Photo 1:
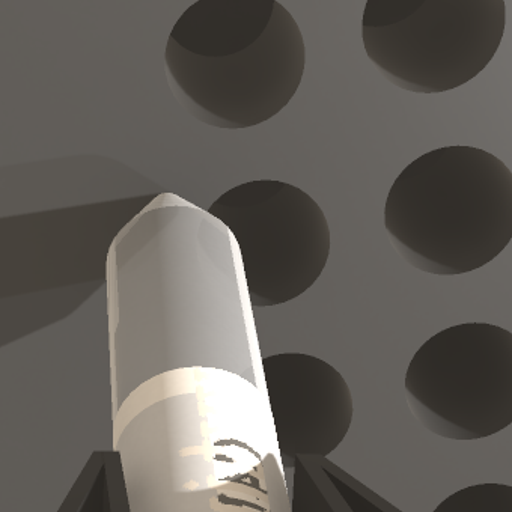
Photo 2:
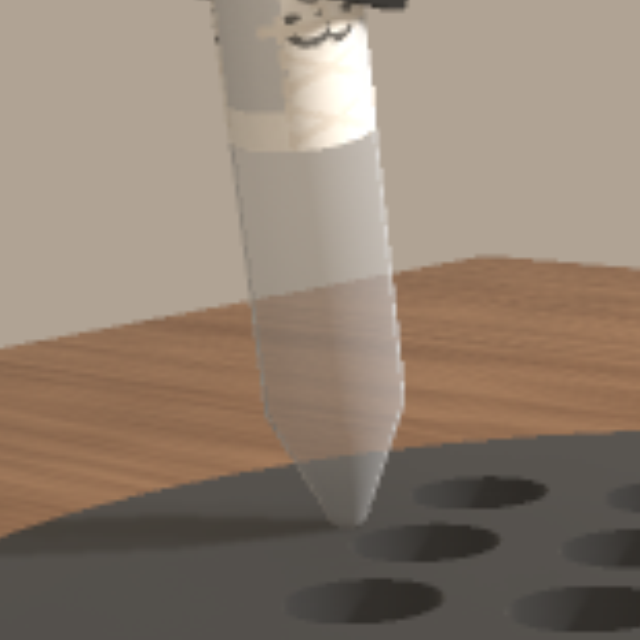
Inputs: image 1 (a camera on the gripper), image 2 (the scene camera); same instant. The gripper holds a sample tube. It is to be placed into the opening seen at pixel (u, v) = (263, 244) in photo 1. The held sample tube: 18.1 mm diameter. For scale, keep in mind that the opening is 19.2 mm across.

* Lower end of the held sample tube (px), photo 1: (166, 206)
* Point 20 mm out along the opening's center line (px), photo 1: (275, 293)
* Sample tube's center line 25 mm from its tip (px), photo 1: (177, 300)
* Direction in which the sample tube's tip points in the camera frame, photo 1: [-0.01, -0.57, 0.82]
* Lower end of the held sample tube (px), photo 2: (348, 519)
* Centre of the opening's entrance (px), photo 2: (425, 542)
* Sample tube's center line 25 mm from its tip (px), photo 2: (327, 342)
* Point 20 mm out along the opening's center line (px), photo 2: (418, 388)
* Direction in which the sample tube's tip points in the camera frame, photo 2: [0.09, 0.91, 0.41]
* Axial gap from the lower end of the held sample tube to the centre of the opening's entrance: 0.6 mm
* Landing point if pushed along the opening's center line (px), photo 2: (349, 524)
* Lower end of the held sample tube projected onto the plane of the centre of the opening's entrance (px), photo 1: (166, 205)
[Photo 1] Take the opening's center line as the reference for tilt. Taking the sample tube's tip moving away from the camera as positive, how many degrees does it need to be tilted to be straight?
11°
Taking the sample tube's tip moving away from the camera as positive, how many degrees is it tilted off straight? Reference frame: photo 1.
-11°
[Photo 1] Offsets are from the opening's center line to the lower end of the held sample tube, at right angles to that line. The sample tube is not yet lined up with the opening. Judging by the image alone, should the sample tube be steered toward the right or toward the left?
Toward the right
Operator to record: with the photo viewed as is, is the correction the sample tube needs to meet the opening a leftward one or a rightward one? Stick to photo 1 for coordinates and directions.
Rightward
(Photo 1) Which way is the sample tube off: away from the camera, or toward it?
toward
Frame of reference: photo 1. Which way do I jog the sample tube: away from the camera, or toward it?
away
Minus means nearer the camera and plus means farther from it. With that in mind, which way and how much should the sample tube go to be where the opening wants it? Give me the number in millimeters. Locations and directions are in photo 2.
-11.6 mm
